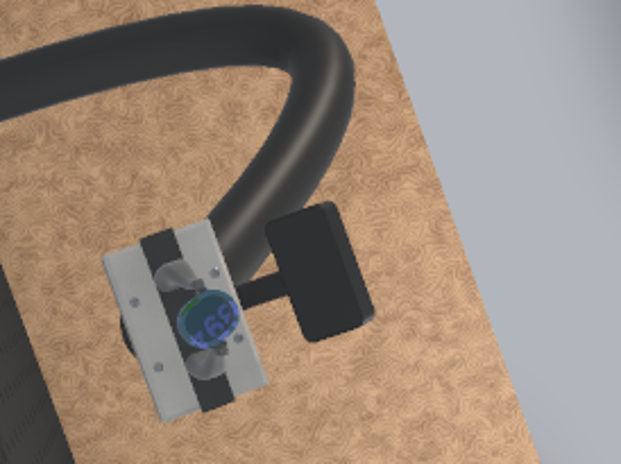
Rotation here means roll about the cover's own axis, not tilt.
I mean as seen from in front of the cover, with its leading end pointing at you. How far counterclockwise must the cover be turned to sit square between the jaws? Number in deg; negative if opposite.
-21
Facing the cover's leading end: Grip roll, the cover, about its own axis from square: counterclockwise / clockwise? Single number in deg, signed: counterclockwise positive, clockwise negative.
21
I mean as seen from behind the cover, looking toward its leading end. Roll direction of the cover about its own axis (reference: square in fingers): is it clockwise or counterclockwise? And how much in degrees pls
21 degrees clockwise
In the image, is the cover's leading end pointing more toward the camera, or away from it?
Toward
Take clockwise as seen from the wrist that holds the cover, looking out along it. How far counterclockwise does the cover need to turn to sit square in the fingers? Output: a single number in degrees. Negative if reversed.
21
